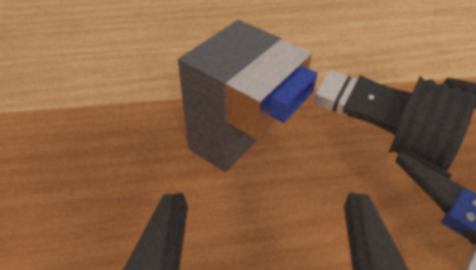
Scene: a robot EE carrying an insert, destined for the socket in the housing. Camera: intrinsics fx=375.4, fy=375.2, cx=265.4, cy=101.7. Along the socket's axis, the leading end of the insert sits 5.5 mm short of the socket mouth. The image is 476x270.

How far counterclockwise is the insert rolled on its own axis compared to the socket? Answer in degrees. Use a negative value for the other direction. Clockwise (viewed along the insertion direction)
+17
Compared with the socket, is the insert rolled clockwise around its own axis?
No
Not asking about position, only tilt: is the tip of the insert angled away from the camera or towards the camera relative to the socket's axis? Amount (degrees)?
2 degrees towards
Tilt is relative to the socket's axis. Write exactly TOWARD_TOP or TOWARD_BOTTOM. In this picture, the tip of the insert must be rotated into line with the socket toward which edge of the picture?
TOWARD_TOP
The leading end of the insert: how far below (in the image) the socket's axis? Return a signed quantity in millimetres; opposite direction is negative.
-13.6
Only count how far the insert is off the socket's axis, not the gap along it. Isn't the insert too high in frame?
Yes
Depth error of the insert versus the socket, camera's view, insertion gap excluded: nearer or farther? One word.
farther
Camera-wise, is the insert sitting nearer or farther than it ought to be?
farther
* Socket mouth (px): (301, 97)
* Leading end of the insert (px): (322, 84)
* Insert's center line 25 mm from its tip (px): (359, 97)
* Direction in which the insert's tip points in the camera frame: [-0.87, -0.35, 0.35]
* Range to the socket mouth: 23.9 cm
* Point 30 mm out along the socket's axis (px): (343, 118)
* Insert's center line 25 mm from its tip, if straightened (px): (357, 100)
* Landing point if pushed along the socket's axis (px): (315, 80)
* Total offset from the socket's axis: 18.2 mm
